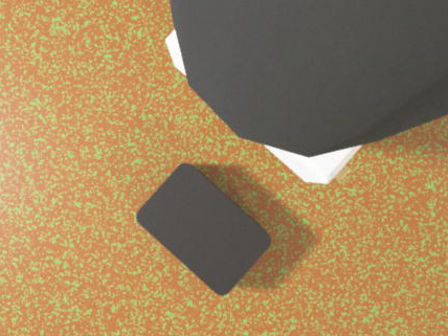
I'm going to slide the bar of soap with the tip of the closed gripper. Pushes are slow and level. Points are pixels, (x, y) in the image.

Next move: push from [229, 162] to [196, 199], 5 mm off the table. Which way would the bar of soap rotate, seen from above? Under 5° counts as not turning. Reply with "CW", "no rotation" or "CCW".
CCW
